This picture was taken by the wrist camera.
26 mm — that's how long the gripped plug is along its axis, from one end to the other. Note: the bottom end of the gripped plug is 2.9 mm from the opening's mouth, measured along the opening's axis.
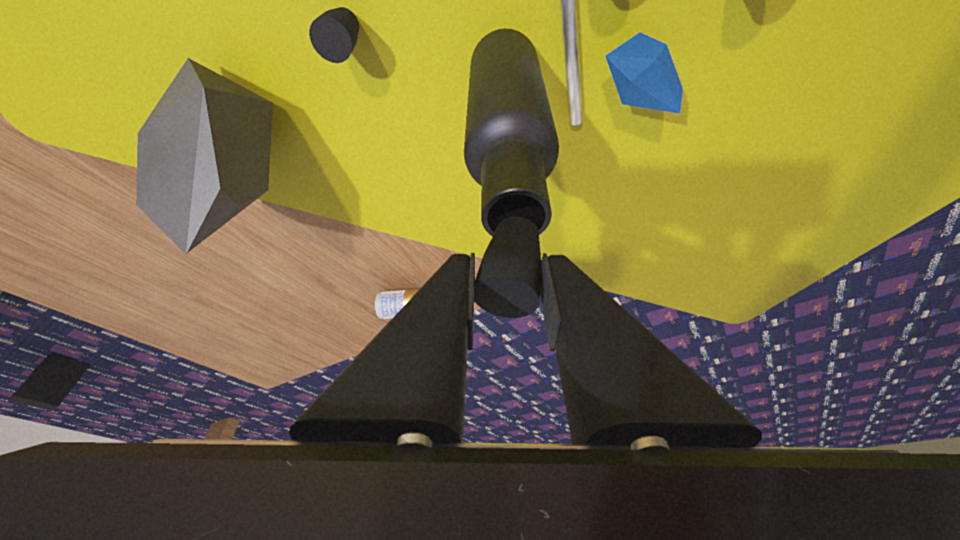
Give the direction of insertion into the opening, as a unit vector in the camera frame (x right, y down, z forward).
[0.01, -0.76, 0.65]
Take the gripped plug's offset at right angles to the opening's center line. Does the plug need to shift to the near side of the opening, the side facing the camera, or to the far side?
near
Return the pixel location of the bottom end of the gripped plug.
(517, 232)
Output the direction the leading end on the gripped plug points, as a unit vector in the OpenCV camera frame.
[0.20, -0.76, 0.62]
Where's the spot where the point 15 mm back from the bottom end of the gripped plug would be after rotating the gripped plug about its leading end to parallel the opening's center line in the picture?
(520, 267)
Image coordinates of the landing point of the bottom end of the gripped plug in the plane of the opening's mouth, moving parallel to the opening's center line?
(517, 226)
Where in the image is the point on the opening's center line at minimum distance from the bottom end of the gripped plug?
(516, 224)
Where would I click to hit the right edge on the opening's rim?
(545, 215)
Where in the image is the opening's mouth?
(516, 218)
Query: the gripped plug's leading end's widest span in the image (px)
42
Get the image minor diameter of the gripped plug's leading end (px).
30
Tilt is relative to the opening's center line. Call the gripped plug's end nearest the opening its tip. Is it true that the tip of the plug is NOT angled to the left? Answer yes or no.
yes
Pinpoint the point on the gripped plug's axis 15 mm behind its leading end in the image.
(510, 267)
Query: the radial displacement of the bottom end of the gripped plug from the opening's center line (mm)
3.5
